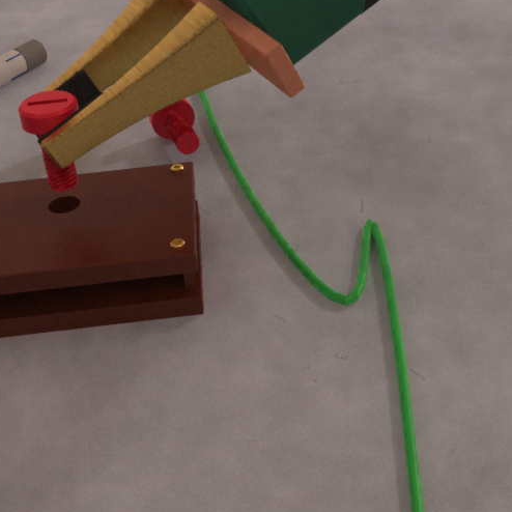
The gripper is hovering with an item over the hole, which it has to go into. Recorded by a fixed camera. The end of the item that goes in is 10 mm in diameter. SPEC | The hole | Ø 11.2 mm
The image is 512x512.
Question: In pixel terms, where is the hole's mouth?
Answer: [64, 204]

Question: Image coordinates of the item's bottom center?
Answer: [63, 184]

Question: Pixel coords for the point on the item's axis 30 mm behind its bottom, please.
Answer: [47, 105]

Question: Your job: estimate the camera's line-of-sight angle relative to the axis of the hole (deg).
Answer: 59°

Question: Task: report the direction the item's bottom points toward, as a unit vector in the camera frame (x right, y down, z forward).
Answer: [0.08, 0.87, 0.49]

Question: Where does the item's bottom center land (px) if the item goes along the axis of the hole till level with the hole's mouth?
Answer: [69, 212]

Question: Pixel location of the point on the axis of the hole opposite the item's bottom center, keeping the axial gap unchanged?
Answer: [58, 176]

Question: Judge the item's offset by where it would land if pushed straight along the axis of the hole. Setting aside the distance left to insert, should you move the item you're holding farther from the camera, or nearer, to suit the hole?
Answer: Farther

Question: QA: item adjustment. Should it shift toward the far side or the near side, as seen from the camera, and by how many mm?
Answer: Far side, 6 mm

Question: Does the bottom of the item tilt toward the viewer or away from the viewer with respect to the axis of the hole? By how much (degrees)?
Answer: 0°
